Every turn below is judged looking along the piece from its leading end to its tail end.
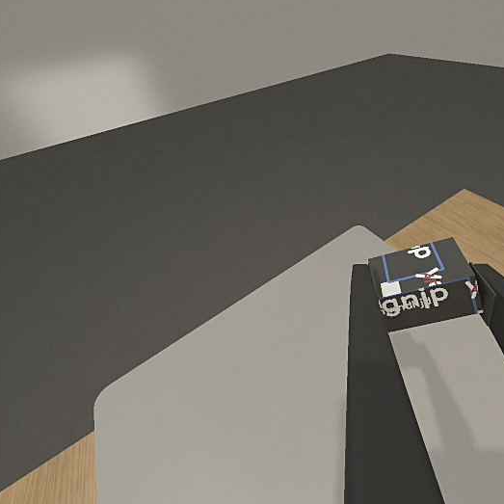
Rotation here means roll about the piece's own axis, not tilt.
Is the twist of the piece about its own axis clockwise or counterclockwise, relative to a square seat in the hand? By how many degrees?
20° clockwise
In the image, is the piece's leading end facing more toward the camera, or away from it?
Away
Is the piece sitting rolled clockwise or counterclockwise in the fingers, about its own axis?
Clockwise
